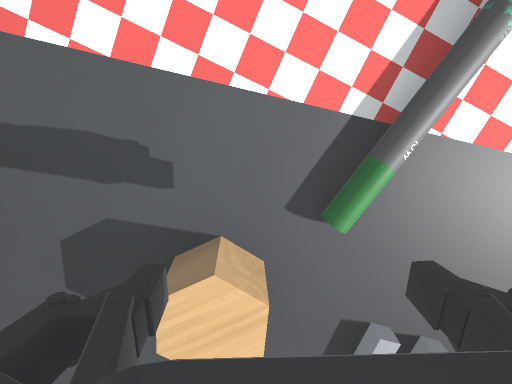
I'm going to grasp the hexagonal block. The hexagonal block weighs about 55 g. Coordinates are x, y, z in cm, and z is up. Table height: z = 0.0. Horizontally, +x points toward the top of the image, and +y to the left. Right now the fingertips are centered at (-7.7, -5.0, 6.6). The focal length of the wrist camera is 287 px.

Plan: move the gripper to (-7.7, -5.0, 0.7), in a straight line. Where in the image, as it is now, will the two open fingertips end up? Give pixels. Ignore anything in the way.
(195, 216) and (349, 215)

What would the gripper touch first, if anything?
The marker

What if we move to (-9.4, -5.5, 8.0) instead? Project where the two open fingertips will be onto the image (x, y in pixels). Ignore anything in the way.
(178, 356) and (439, 349)

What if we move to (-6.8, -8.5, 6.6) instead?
(270, 255) and (510, 252)
